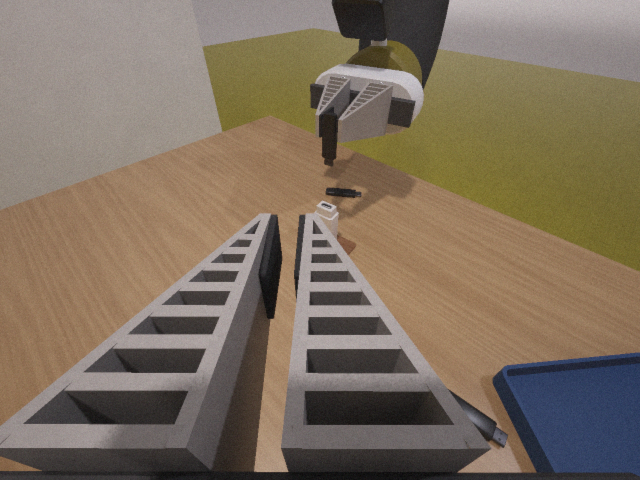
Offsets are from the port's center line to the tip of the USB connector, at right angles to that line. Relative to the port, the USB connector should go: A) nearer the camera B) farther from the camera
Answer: A
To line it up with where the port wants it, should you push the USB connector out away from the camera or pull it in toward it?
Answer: Pull in
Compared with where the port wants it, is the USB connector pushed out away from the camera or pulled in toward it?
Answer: Pushed out
